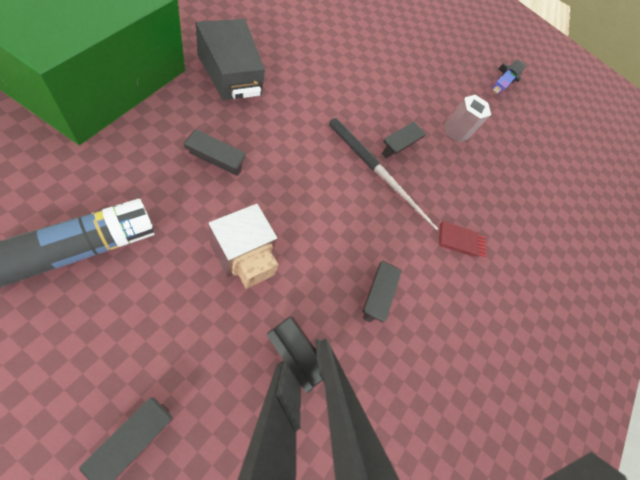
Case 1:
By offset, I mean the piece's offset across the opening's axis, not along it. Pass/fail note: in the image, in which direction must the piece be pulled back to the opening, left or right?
Right
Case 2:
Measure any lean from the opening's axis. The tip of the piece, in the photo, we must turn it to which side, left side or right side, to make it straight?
right
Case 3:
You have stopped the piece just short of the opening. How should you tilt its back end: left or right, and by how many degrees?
Left, 6°
